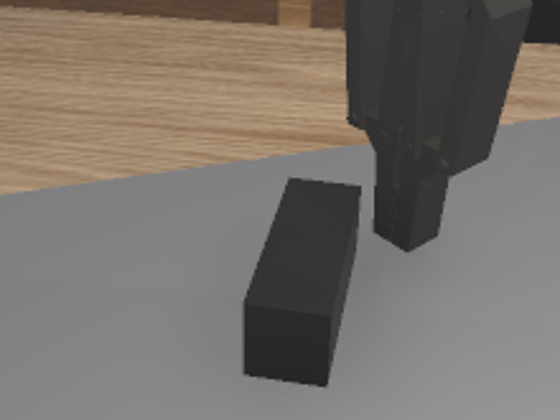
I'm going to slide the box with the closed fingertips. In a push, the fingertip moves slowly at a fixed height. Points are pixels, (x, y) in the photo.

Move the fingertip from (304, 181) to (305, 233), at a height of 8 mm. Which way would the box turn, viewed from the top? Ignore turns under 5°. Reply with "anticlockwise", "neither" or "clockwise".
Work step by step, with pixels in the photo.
In the photo, it goes mostly down.
The center of mass is at (306, 273). Projected to the push's height, it's at (305, 288).
The push's line passes through the center of mass.
Pushing down, through the center of mass, slides it with almost no turn.
Answer: neither
